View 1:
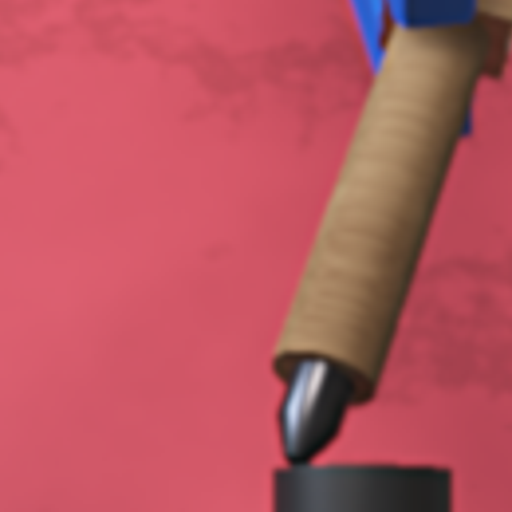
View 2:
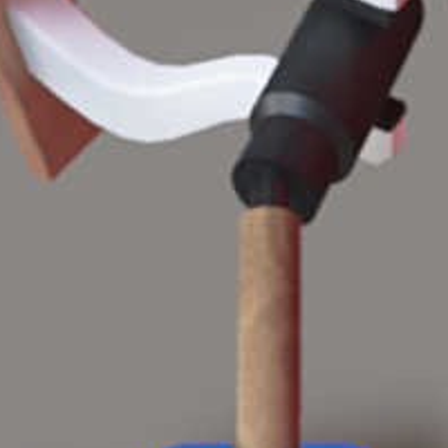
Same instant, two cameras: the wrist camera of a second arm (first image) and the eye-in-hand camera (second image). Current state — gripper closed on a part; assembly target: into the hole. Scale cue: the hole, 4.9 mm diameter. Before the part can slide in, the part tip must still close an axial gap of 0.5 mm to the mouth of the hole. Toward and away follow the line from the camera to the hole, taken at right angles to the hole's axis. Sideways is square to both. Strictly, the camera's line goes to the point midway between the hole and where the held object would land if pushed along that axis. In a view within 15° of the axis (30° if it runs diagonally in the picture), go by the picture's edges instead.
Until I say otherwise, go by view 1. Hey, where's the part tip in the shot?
(295, 461)

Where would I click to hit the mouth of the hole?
(362, 469)

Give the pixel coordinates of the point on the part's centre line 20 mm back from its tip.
(383, 207)

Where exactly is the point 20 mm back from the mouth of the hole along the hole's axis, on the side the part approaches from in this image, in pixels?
(362, 158)

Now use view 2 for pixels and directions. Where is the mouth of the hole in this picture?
(274, 193)

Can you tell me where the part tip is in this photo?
(271, 171)

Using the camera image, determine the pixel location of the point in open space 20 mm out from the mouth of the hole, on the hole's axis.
(206, 323)

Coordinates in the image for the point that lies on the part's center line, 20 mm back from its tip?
(269, 338)

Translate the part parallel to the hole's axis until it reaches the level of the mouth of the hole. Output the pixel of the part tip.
(272, 168)

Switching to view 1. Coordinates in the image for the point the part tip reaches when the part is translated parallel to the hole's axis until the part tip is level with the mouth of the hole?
(295, 469)

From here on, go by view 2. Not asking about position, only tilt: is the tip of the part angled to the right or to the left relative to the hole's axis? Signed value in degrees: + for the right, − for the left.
-25

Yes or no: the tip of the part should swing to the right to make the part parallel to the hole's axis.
yes

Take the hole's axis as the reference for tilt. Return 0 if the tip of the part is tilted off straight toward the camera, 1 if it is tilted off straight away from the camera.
0

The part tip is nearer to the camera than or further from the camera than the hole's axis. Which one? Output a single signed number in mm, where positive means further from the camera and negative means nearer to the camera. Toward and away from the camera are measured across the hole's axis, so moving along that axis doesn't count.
-3.9

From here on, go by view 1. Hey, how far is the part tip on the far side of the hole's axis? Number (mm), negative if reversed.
+0.3

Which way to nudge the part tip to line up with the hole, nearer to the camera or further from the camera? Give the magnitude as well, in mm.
0.3 mm nearer
